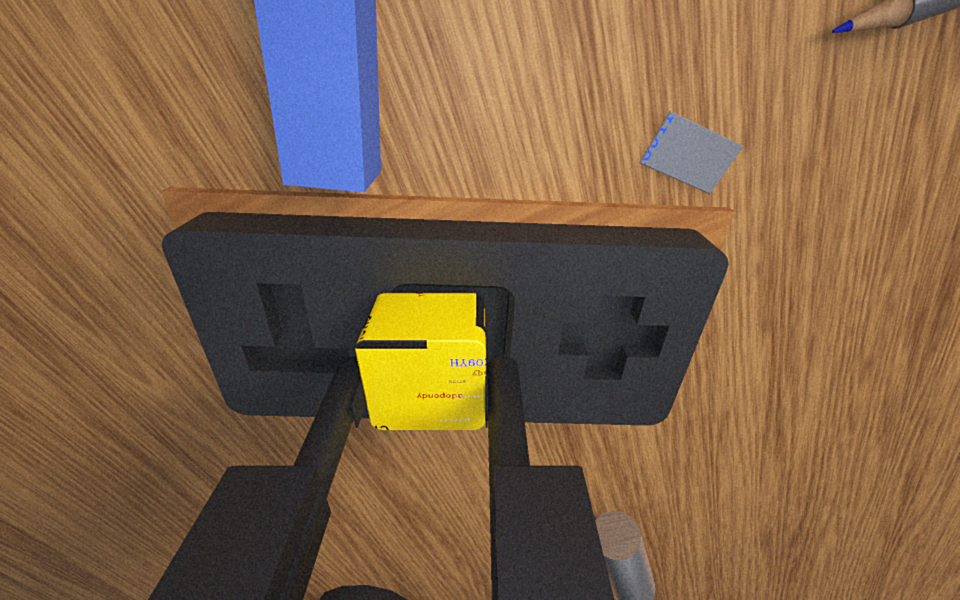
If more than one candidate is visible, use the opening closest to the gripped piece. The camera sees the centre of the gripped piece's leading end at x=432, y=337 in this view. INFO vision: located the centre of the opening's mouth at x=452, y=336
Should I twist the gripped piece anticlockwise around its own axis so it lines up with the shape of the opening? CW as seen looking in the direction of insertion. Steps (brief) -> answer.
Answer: Across its leading end, its midline runs from x=382, y=337 to x=483, y=337
Matched to the opening, that would run from x=381, y=335 to x=483, y=338
So it's rolled about 2° anticlockwise
Answer: no
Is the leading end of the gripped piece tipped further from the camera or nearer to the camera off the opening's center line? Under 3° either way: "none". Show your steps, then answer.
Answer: If it were straight, the gripped piece would be seen about 38° from end-on
It's seen about 38° from end-on
Its back end leans 38 - 38 = 0°
Answer: none
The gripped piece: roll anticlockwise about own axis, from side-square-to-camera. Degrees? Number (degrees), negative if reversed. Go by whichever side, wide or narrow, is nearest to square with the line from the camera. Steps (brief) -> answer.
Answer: Across its leading end, its midline runs from x=382, y=337 to x=483, y=337
Square to the camera, that would run from x=381, y=329 to x=482, y=344
So it's rolled about 11° anticlockwise
Answer: +11
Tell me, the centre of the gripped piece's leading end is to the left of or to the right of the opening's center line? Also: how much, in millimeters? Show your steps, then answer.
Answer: Leading end at x=432, y=337, opening at x=452, y=336
Gap along the axis ≈ 2.3 mm
Pushed straight in, it lands at x=433, y=333
Its miss has a component of 19.8 px to the left
Scale that way ≈ 2.63 px/mm
Offset = 19.8 / 2.63 = 7.5 mm
Answer: left, 7.5 mm
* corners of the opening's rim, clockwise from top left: x=394, y=287, x=510, y=291, x=502, y=377, x=402, y=374
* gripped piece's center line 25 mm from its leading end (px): x=424, y=384
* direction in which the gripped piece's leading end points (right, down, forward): [0.00, -0.53, 0.85]
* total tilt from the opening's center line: 0°
